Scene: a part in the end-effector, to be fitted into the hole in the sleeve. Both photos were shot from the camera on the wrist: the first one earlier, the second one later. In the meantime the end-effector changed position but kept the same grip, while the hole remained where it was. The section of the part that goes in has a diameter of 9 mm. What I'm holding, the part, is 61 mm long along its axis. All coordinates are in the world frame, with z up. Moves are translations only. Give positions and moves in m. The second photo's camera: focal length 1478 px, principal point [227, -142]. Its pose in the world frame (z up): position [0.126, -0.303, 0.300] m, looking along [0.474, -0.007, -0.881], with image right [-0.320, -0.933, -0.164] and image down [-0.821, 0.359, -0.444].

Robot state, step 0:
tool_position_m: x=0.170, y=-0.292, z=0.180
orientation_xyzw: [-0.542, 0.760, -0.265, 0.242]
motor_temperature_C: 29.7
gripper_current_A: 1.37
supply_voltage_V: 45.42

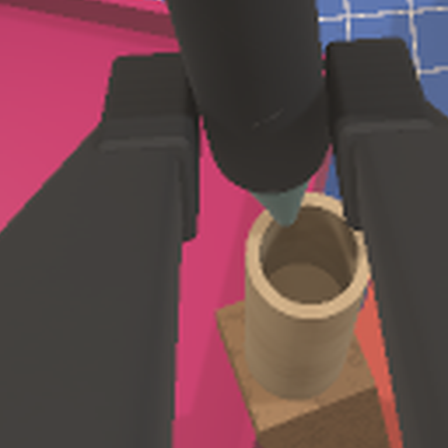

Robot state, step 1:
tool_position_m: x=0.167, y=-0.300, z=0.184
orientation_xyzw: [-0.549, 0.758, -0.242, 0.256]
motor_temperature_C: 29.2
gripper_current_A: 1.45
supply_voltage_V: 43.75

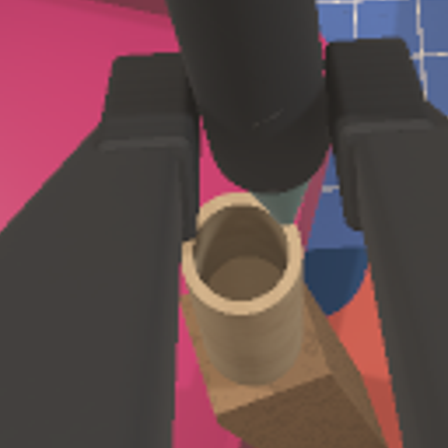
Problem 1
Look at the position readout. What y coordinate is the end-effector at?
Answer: -0.300
